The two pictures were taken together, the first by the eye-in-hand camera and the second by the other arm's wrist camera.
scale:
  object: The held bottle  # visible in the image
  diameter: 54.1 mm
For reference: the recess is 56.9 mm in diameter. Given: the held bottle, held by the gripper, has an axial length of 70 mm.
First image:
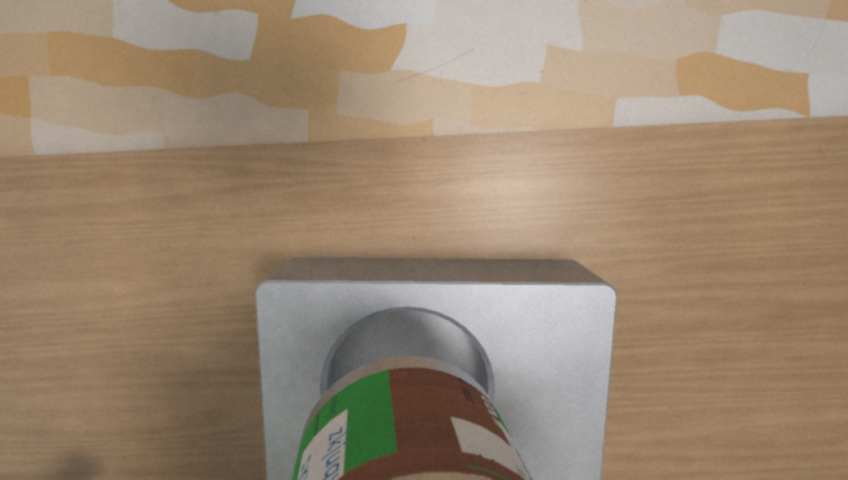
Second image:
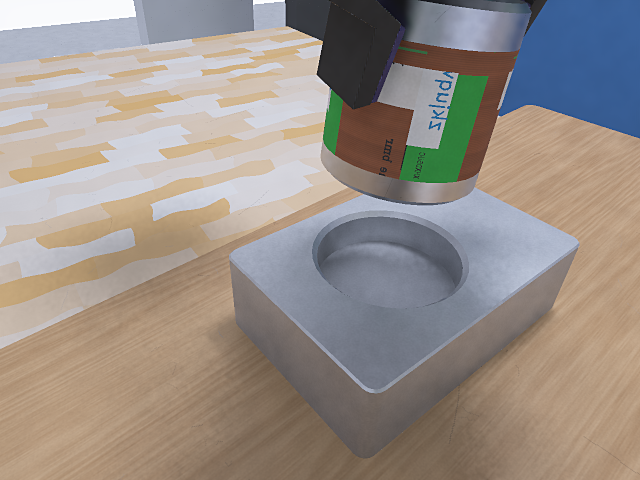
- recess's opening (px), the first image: (407, 390)
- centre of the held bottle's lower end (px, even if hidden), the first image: (403, 446)
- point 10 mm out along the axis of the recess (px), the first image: (406, 405)
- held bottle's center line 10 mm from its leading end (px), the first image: (406, 471)
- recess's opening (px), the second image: (389, 253)
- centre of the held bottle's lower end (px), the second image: (395, 171)
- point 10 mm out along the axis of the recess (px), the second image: (392, 232)
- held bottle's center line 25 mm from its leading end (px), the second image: (412, 100)
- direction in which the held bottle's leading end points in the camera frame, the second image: [-0.13, 0.84, 0.52]
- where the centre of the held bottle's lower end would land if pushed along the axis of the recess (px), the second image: (385, 249)
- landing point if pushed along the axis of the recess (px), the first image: (407, 383)
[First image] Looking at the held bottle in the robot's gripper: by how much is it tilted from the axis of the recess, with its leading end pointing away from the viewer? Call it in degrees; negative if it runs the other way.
+1
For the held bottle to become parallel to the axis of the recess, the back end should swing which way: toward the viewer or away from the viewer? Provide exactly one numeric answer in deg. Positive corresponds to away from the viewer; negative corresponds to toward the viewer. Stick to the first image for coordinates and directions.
+1
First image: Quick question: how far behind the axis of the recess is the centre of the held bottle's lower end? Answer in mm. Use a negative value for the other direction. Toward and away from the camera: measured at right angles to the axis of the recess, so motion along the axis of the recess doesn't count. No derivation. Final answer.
-2.7
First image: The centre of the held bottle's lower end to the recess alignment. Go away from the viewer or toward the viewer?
away
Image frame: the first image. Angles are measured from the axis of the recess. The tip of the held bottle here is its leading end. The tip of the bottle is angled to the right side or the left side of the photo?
It is angled to the left side.
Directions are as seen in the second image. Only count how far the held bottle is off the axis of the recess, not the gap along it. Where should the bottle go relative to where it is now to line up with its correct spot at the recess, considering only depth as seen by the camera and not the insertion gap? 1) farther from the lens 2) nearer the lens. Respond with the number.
2
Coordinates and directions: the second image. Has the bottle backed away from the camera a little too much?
Yes
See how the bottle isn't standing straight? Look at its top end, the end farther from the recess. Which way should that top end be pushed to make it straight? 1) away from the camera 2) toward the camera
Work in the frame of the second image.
2
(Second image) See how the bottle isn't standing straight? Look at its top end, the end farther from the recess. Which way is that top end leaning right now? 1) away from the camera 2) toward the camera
1
